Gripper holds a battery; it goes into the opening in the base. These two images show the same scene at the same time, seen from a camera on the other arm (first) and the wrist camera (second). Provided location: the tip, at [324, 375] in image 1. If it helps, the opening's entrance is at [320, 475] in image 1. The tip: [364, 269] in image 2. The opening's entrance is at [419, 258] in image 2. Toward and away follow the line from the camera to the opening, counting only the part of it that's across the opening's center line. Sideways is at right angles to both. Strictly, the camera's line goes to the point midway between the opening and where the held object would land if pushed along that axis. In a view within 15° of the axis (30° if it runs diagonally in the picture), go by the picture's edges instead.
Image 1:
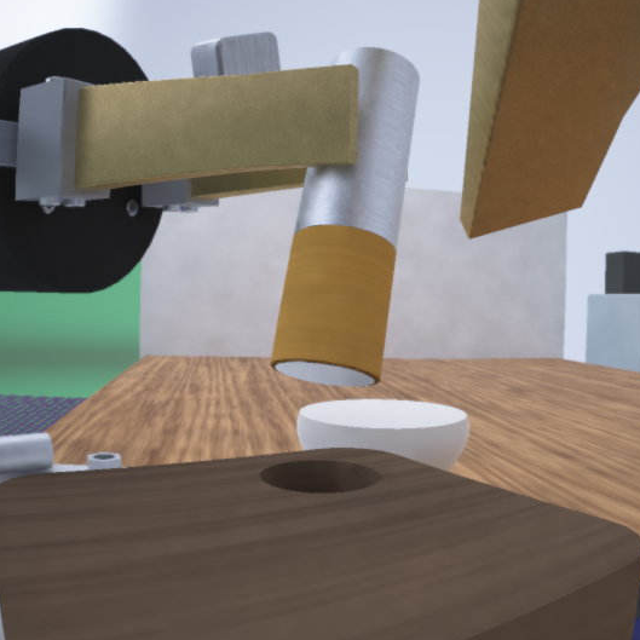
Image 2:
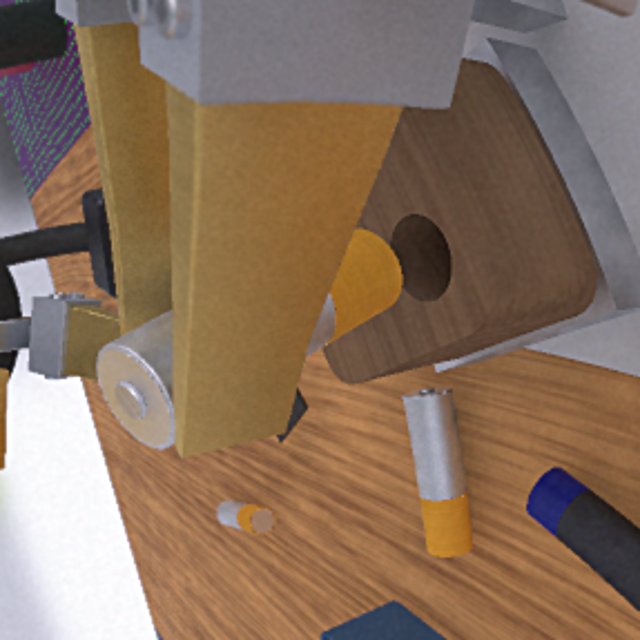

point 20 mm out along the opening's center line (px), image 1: [321, 370]
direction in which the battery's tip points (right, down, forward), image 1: [-0.10, 0.95, -0.30]
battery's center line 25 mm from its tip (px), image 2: [298, 303]
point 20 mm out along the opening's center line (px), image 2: [356, 266]
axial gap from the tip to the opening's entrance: 19.0 mm
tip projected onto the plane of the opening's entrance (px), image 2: [424, 261]
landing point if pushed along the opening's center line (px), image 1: [323, 473]
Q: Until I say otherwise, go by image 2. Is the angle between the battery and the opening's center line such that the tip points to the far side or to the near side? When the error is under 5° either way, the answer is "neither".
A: far side
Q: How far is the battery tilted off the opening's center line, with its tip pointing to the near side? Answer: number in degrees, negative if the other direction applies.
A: -15.8
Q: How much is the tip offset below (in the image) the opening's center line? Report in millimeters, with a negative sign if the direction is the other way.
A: 1.0
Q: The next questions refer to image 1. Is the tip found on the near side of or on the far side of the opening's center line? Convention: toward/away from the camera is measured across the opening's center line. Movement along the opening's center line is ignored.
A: far side
